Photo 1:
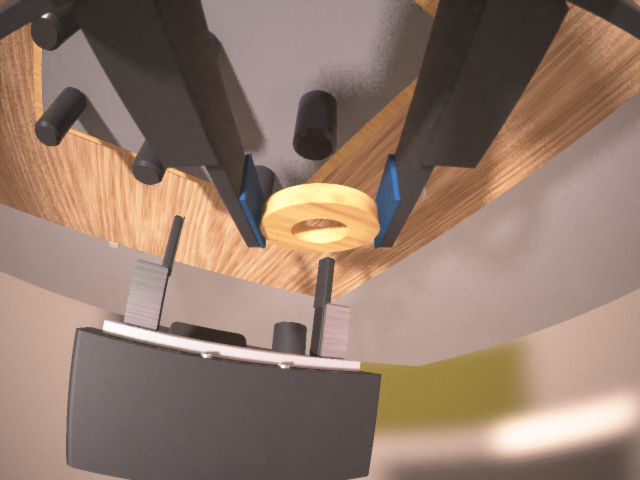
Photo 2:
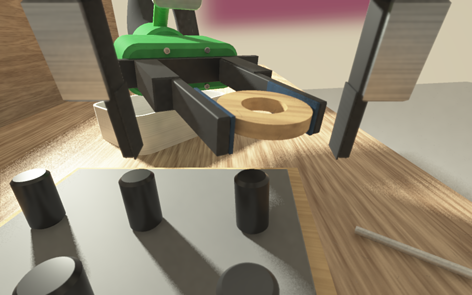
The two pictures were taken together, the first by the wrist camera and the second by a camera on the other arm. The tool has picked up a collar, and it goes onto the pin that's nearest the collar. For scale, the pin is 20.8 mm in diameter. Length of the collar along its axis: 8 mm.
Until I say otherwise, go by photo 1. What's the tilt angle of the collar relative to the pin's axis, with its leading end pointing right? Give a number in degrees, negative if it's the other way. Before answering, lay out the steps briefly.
Leading end at (319, 214)
10 mm back along its center line: (319, 237)
If it were straight, that would be at (318, 235)
The difference has a component of 1.2 px right
At about 2.55 px/mm, that's 1.2 / 2.55 = 0.5 mm
Its back end leans asin(0.5 / 10) = 3° that way, so its leading end points left
So: -3
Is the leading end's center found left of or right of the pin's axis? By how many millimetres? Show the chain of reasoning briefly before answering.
Leading end at (319, 214), pin at (314, 147)
Gap along the axis ≈ 34.6 mm
Pushed straight on, it lands at (323, 155)
Its miss has a component of 9.1 px right
Scale that way ≈ 2.14 px/mm
Offset = 9.1 / 2.14 = 4.3 mm
So: right, 4.3 mm
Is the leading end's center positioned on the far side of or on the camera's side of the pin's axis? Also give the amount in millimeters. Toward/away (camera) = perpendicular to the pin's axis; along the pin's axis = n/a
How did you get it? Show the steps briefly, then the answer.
Photo 1: leading end at (319, 214), pin at (314, 147)
Photo 2: leading end at (262, 118), pin at (251, 175)
Let g be the gap along the axis, d the offset away from photo 1's camera, and s the offset to the right in photo 1
s ≈ 4.3 mm
In photo 1 it looks 26.8 mm out along the axis: 0.67 g + 0.74 d - 0.02 s = 26.8
In photo 2 it looks 28.9 mm out along the axis: 0.87 g - 0.43 d + 0.25 s = 28.9
Solving: g = 34.5 mm, d = 5.1 mm
So: far side, 5.1 mm
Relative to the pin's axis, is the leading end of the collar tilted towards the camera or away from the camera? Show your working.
Leading end at (319, 214)
10 mm back along its center line: (319, 237)
If it were straight, that would be at (318, 235)
The difference has a component of 1.9 px away from the camera
At about 1.34 px/mm, that's 1.9 / 1.34 = 1.4 mm
Its back end leans asin(1.4 / 10) = 8° that way, so its leading end points towards the camera
So: towards
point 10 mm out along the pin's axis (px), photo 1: (313, 162)
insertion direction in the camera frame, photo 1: [0.04, -0.85, 0.52]
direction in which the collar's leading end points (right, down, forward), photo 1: [0.00, -0.92, 0.39]
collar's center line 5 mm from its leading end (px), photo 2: (263, 109)
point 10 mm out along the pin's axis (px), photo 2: (251, 160)
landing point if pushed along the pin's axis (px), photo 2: (262, 177)
